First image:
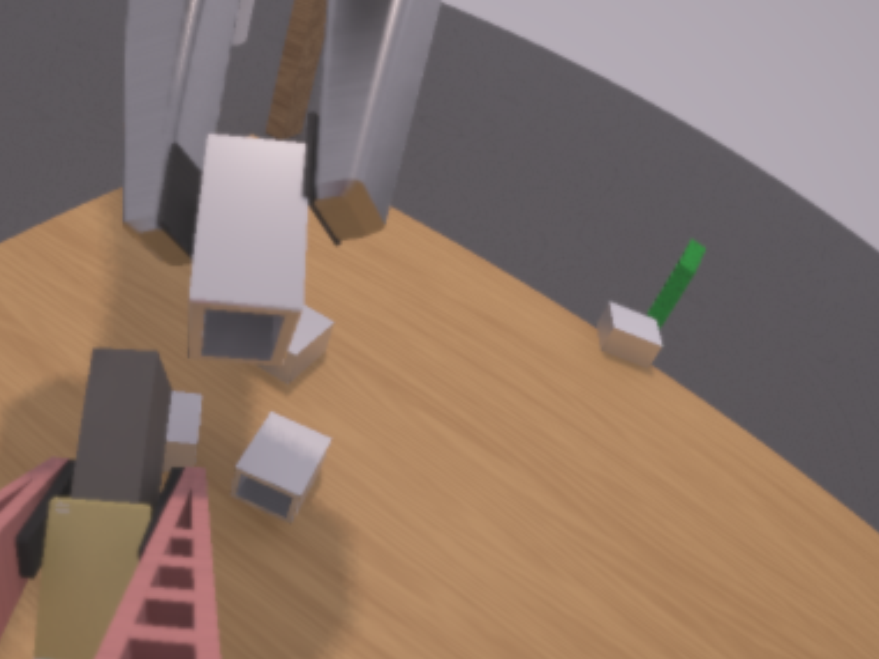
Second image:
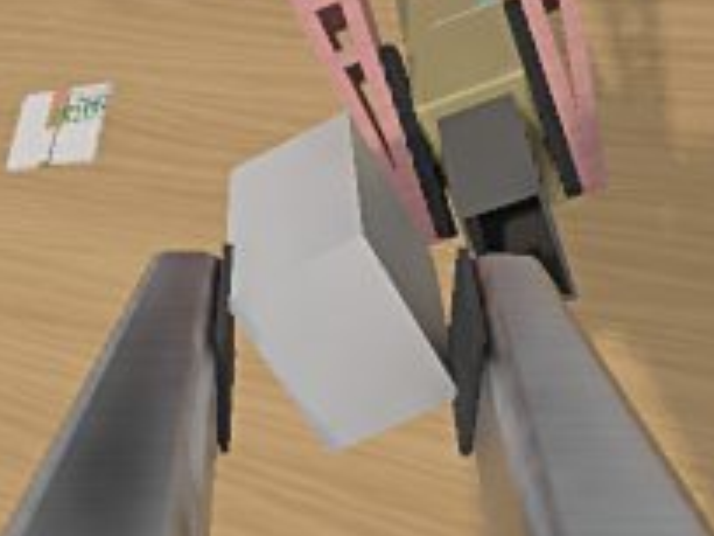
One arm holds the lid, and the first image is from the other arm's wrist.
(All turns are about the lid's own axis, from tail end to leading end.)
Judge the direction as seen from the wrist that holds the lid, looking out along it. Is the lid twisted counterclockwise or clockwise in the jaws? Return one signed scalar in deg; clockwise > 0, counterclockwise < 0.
-30.0
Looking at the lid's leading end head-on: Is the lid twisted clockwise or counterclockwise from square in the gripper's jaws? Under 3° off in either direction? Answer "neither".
Clockwise
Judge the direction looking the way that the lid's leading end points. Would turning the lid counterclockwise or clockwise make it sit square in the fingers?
Clockwise
